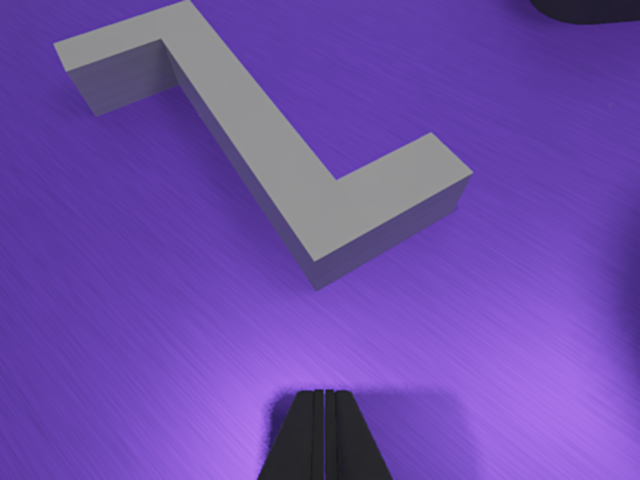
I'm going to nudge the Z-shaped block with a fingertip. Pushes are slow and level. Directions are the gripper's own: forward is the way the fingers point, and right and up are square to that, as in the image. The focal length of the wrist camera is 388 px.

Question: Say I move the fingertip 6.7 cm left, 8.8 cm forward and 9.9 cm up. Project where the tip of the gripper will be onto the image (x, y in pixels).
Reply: [164, 60]

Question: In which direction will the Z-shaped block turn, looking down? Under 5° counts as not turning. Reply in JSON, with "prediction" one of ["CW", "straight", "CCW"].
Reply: {"prediction": "straight"}

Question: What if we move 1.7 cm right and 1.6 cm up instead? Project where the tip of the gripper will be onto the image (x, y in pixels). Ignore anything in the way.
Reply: [393, 336]
